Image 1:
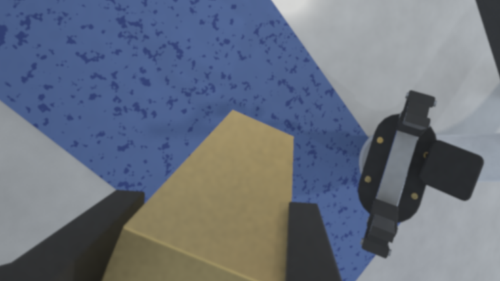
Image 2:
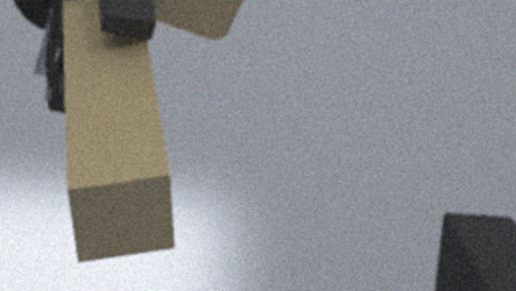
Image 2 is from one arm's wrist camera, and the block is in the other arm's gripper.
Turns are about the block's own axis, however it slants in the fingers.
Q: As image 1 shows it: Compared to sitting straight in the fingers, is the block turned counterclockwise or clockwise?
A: clockwise

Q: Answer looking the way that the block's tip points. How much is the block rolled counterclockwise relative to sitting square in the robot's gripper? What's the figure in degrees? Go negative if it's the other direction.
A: -20

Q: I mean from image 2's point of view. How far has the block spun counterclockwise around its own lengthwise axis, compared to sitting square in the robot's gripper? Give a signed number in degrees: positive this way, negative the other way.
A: 20

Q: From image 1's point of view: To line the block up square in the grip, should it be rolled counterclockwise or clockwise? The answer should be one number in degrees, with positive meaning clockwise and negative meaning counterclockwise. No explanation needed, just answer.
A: -20
